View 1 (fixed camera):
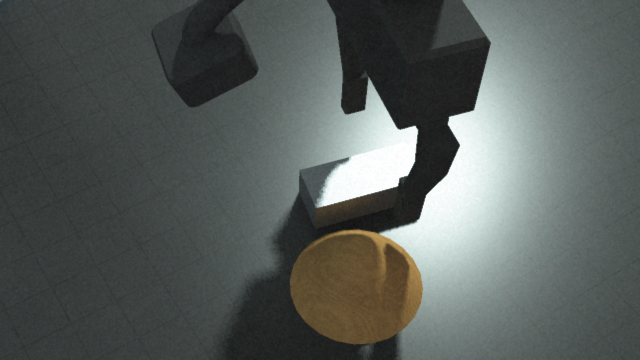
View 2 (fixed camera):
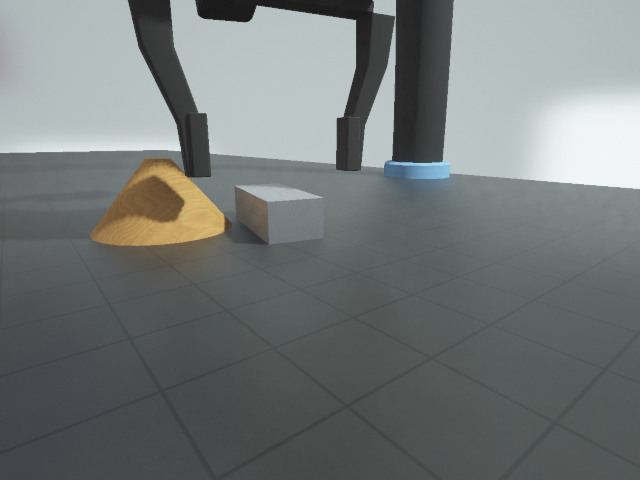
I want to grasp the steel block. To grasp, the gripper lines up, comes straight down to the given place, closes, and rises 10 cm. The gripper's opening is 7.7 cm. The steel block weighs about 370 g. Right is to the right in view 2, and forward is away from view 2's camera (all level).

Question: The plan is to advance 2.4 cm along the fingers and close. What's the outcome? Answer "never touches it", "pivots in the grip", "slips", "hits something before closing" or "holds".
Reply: holds

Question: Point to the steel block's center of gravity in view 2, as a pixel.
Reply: (274, 209)
